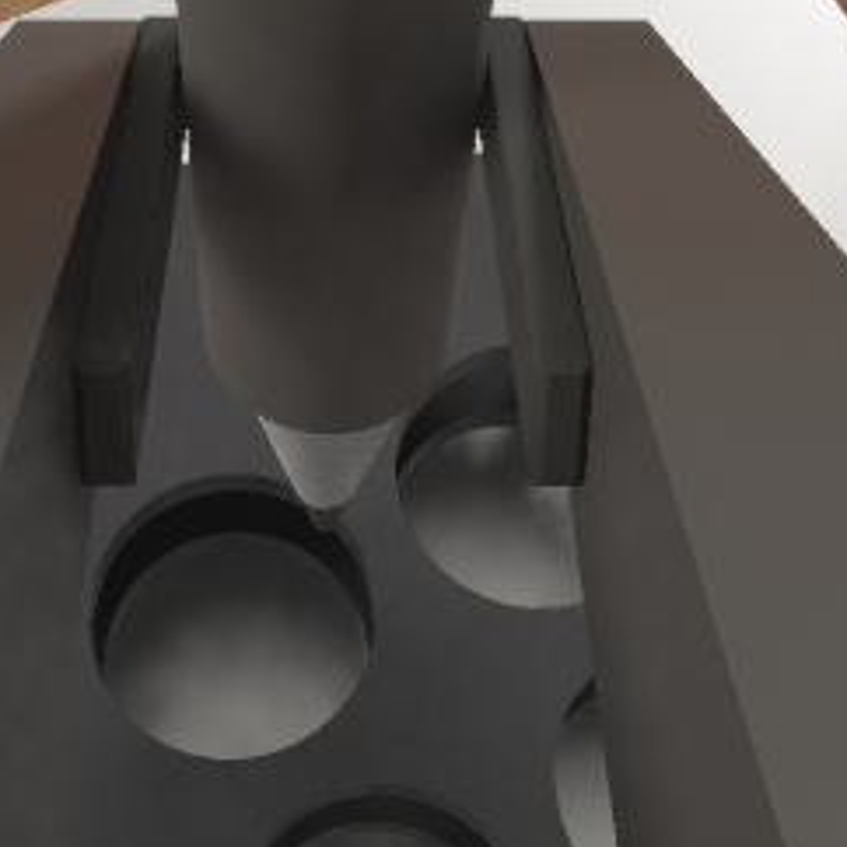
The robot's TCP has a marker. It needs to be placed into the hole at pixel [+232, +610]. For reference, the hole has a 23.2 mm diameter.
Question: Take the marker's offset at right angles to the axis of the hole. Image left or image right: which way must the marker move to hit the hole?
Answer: Image left
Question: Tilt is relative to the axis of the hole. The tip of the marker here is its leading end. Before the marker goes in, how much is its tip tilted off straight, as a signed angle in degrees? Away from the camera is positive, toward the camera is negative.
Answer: -6°
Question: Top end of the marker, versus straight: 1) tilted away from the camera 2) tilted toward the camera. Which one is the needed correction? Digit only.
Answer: 2
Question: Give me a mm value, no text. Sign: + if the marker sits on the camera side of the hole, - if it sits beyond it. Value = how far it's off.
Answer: -6.7
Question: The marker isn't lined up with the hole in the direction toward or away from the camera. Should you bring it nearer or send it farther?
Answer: Nearer
